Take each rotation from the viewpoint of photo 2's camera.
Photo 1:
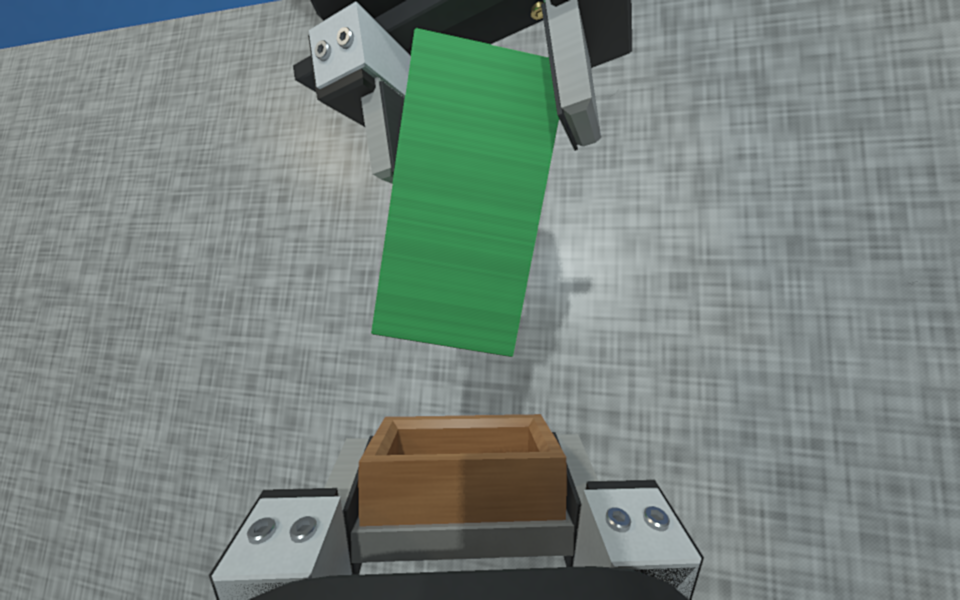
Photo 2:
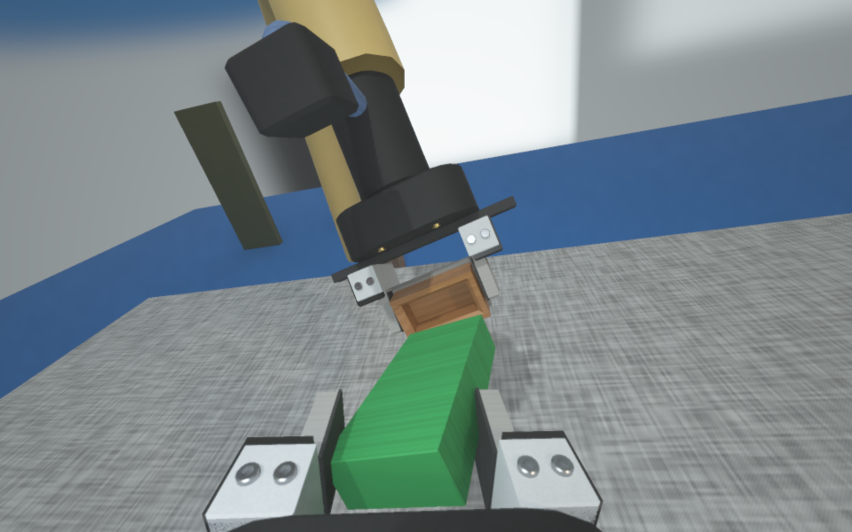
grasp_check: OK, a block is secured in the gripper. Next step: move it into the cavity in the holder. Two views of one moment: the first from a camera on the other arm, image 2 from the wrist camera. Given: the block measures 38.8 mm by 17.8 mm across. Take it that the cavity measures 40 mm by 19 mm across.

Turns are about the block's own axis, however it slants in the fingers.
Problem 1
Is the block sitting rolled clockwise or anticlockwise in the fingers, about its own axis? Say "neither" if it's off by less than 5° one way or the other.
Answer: Anticlockwise
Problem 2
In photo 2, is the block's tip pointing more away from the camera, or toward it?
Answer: Away
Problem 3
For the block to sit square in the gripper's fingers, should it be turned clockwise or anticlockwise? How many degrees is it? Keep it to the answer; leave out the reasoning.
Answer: Clockwise, 26°
